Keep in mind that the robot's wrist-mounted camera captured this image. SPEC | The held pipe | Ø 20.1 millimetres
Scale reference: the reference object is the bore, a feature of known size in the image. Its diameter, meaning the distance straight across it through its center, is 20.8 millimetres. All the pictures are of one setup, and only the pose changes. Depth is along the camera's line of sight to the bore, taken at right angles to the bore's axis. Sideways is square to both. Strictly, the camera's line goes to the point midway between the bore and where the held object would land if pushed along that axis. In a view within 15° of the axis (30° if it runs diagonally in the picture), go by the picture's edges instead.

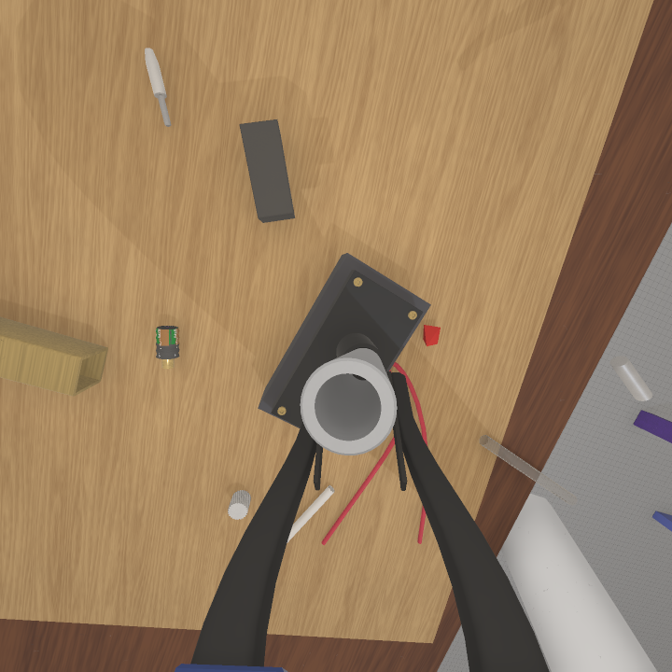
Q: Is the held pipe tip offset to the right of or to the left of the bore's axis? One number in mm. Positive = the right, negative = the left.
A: -0.4

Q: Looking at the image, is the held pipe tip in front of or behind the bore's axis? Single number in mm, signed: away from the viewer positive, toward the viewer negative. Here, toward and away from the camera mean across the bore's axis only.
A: -3.9
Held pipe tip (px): [363, 367]
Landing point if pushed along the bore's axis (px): [358, 359]
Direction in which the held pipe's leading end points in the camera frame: [0.11, 0.03, 0.99]

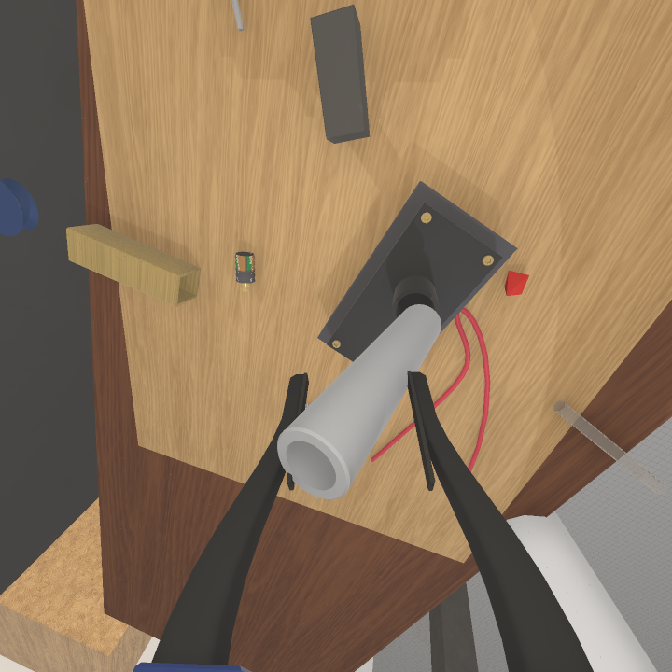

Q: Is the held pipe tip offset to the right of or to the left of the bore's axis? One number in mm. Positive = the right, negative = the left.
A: 2.3
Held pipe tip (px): [420, 324]
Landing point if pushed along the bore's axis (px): [419, 311]
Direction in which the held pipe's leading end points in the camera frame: [0.48, -0.35, 0.81]

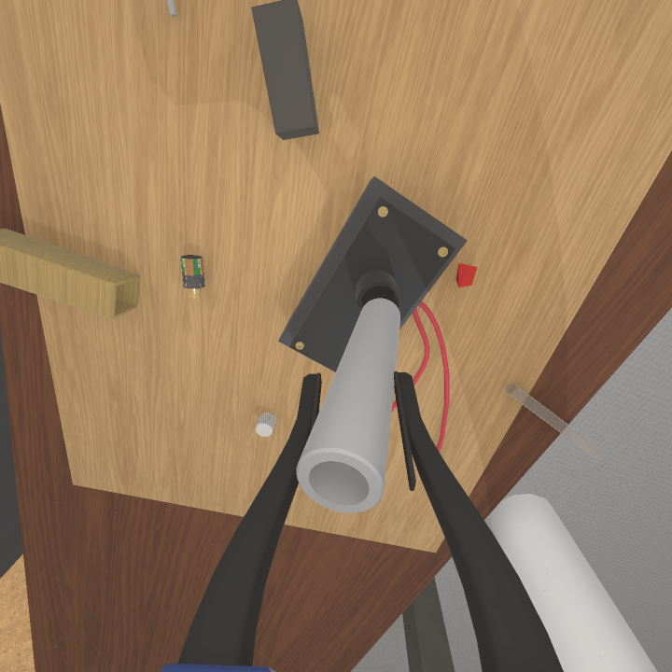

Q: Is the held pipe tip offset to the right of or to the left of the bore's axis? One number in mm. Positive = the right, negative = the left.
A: -1.2

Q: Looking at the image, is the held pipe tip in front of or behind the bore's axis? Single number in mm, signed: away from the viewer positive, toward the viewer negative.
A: 2.3
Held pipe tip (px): [380, 317]
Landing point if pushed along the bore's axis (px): [378, 308]
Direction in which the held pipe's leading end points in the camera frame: [0.22, -0.42, 0.88]

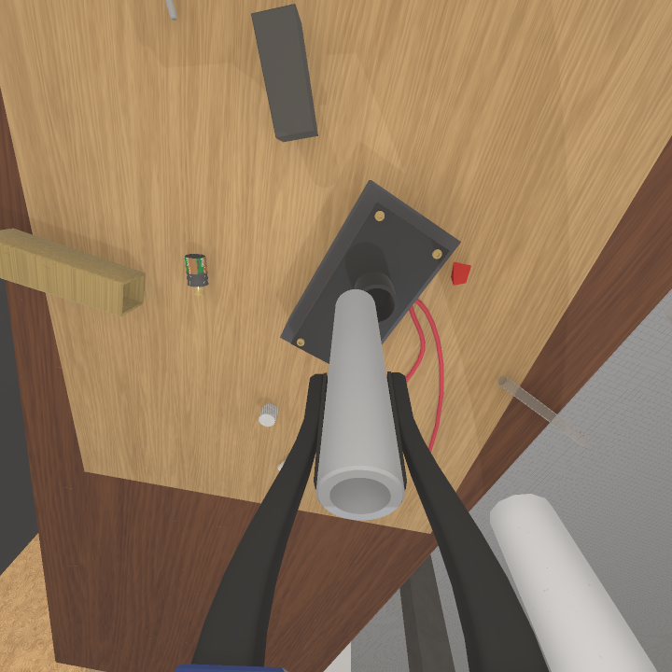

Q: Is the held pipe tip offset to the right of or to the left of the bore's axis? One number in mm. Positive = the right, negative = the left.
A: -11.2

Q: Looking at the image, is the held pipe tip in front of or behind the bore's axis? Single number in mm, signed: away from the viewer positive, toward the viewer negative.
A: -8.2
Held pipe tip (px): [355, 307]
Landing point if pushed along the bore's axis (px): [355, 294]
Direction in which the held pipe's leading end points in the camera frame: [0.04, -0.50, 0.87]

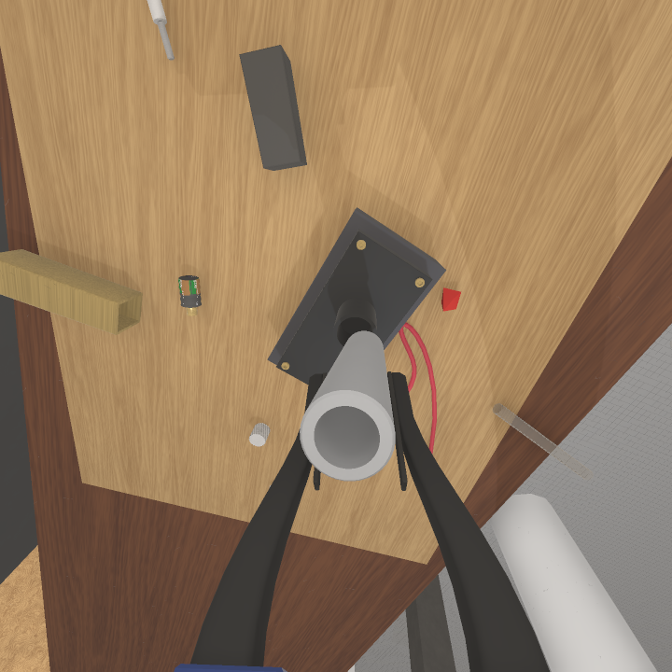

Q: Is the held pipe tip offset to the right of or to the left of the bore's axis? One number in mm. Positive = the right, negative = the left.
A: 5.5

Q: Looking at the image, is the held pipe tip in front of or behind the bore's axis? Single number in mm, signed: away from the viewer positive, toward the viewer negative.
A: 1.9
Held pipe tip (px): [364, 349]
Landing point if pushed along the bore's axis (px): [364, 337]
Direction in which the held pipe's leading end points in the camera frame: [0.12, -0.13, 0.98]

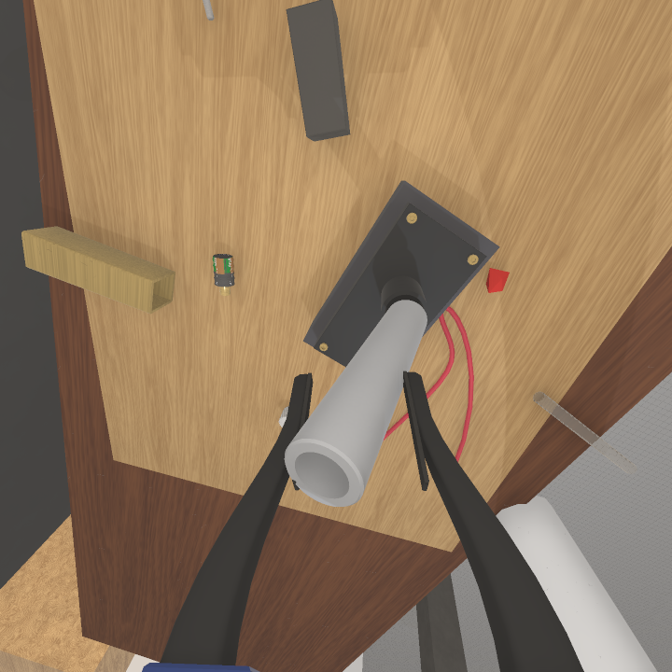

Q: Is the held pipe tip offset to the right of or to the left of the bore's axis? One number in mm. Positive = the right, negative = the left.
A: 0.4

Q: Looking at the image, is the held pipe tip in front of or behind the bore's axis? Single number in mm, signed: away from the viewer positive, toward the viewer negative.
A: -2.0
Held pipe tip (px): [406, 319]
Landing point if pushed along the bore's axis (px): [404, 309]
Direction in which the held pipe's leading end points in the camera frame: [0.38, -0.40, 0.83]

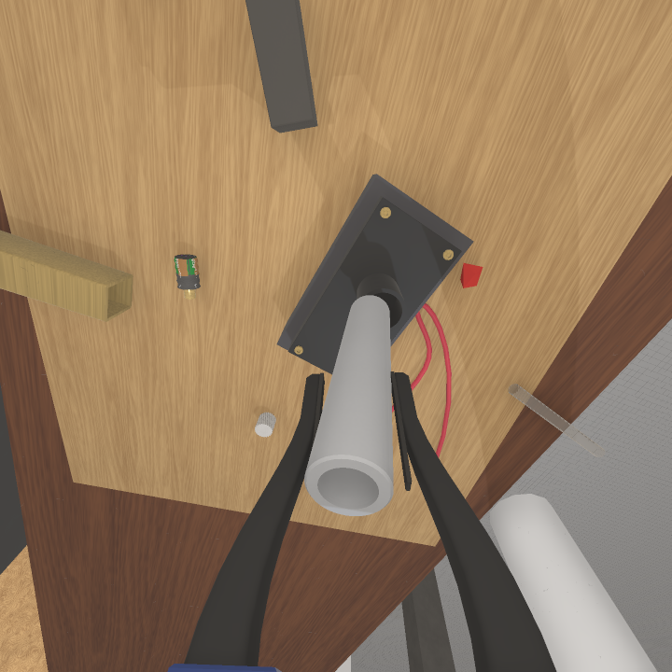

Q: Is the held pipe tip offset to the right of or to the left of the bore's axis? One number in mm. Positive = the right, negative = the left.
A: -6.3

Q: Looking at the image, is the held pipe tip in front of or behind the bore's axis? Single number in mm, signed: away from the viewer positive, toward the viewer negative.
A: -1.5
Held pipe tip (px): [369, 313]
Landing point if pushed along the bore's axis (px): [369, 311]
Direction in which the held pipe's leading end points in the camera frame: [0.14, -0.45, 0.88]
